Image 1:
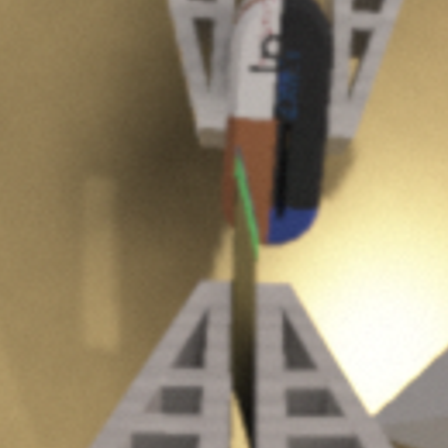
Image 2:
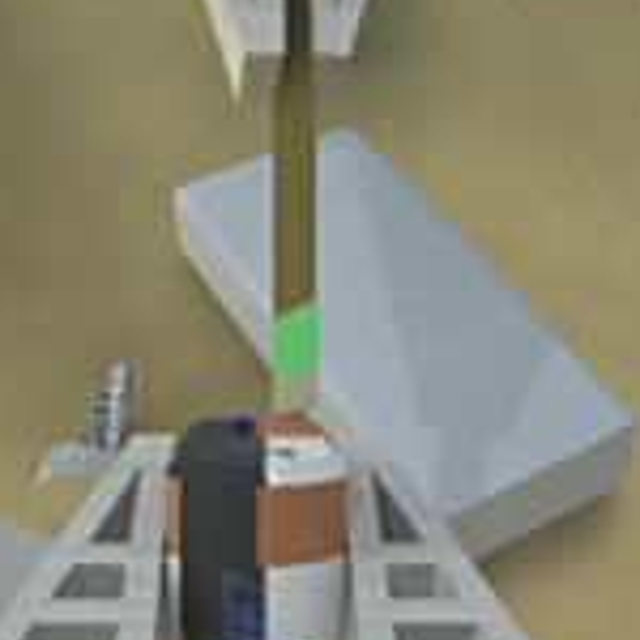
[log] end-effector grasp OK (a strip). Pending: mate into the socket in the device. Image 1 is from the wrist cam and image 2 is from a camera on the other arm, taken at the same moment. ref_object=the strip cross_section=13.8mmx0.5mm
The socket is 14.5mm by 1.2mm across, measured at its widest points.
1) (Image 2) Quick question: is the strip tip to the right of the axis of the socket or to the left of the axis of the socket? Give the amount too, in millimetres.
5.1 mm right

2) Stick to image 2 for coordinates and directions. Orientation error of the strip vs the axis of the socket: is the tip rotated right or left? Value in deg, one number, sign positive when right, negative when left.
0

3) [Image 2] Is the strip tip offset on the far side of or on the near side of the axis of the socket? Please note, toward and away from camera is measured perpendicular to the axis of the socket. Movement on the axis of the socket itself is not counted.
Far side

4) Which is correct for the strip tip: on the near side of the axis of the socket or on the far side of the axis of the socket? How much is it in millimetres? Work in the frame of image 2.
2.3 mm to the far side

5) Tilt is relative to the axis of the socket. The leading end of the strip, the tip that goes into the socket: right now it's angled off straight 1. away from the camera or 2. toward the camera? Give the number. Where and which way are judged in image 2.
2

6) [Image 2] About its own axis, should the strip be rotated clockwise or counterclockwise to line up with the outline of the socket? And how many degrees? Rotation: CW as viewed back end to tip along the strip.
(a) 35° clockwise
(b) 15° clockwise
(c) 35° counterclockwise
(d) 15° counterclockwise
b

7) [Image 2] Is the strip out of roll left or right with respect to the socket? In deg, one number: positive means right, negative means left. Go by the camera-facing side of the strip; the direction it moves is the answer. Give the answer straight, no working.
15

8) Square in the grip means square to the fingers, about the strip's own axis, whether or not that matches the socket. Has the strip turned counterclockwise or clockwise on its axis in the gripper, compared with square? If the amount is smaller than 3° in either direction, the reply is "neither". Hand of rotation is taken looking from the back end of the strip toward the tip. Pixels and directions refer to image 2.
Counterclockwise
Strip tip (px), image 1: [247, 186]
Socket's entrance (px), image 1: [282, 171]
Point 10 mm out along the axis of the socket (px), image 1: [285, 193]
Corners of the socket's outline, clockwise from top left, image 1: [282, 124], [290, 124], [282, 217], [275, 217]
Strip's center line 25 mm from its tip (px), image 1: [245, 279]
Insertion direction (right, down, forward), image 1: [0.01, -0.40, 0.92]
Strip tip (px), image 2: [294, 412]
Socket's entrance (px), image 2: [242, 427]
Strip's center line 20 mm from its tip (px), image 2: [293, 213]
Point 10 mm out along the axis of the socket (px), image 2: [242, 324]
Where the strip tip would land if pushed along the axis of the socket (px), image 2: [294, 424]
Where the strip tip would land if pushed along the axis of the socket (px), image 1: [247, 183]

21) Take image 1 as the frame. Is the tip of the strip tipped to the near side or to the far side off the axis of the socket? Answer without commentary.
Near side

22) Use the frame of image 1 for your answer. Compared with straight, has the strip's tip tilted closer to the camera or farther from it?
Closer to the camera.
